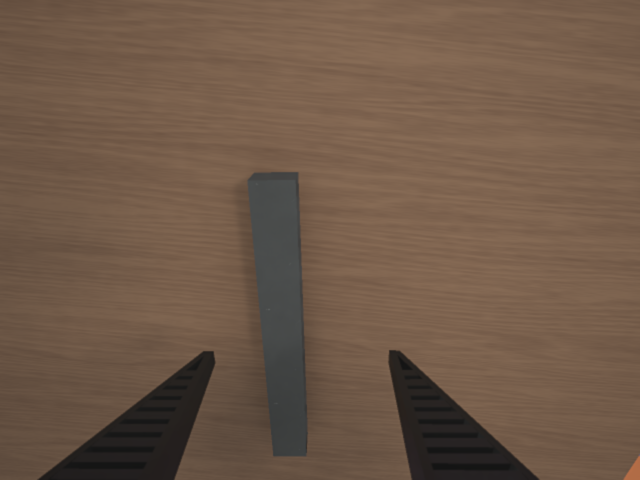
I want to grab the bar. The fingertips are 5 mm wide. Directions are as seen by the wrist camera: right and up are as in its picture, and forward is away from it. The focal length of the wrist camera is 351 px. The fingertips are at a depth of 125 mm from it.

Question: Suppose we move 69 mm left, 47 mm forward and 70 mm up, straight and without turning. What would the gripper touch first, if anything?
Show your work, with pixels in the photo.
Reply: Path of the gripper's tip: [301, 356] to [165, 181]
Height above the table: 58 mm to -11 mm
After 69 mm, a finger hits the bar at [284, 238].
Answer: The bar

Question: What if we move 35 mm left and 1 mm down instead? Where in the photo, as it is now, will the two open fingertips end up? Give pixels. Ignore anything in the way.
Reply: [116, 359] and [289, 358]

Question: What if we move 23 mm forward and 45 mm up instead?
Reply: [231, 231] and [377, 229]

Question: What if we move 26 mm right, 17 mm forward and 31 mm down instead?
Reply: [290, 418] and [443, 418]

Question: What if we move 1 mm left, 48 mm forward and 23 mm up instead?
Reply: [241, 278] and [367, 277]

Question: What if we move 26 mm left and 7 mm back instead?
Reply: [132, 363] and [315, 362]

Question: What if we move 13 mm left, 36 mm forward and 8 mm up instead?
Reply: [210, 313] and [345, 312]
